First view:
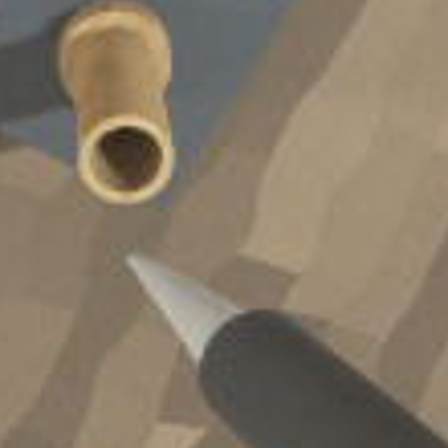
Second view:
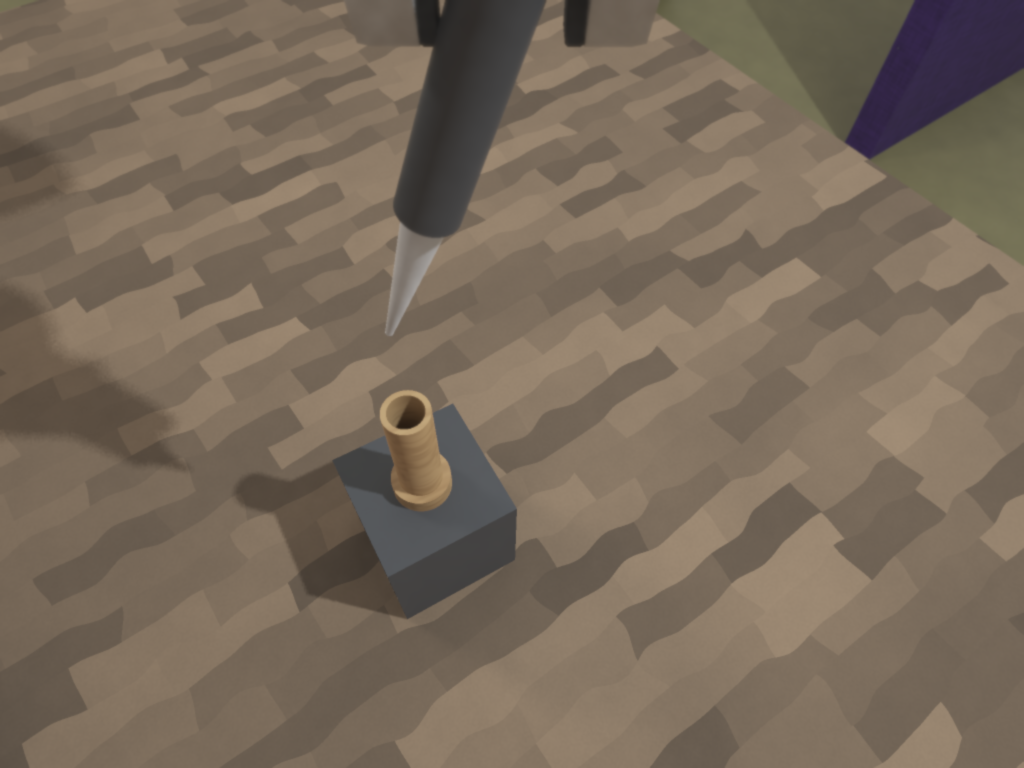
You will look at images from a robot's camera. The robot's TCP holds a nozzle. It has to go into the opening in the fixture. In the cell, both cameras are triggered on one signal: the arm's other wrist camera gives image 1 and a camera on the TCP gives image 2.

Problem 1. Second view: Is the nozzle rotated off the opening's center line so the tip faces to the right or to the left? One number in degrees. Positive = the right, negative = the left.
-17
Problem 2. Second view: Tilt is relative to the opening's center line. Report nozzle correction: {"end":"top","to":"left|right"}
{"end":"top","to":"left"}
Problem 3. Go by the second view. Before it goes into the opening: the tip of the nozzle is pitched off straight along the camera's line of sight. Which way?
Away from the lens
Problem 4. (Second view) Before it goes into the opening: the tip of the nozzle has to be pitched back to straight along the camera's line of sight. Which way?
Toward the lens
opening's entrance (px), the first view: (126,159)
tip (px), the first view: (135,258)
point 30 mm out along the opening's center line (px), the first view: (140,278)
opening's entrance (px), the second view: (405,412)
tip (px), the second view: (389,332)
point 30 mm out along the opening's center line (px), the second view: (385,327)
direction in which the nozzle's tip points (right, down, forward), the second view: [-0.32, 0.50, 0.80]
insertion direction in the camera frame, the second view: [-0.01, 0.54, 0.84]
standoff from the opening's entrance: 27.3 mm
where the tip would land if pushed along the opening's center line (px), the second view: (406,408)
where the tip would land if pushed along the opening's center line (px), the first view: (123,153)
